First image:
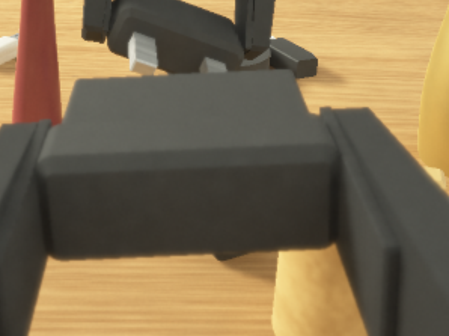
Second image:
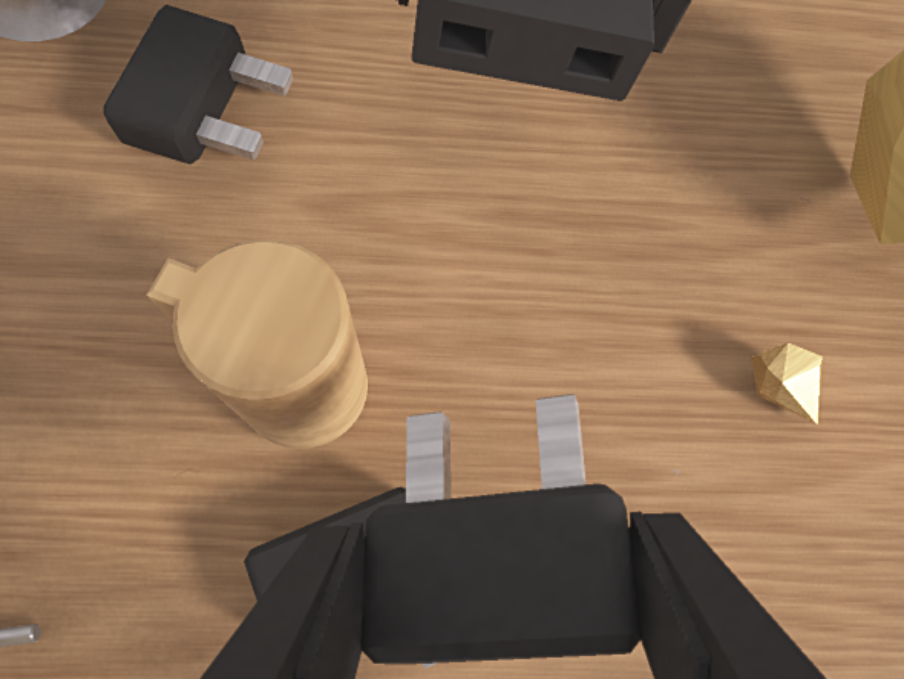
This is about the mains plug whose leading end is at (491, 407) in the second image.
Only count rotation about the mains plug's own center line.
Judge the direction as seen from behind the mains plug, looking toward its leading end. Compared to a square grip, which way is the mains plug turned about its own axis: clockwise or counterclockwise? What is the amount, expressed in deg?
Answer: 13.7° counterclockwise
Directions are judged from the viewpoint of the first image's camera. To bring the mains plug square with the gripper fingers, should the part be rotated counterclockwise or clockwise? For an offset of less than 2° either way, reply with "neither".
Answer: counterclockwise
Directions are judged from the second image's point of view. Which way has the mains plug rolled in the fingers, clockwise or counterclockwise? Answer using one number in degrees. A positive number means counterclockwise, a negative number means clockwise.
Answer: 13.7
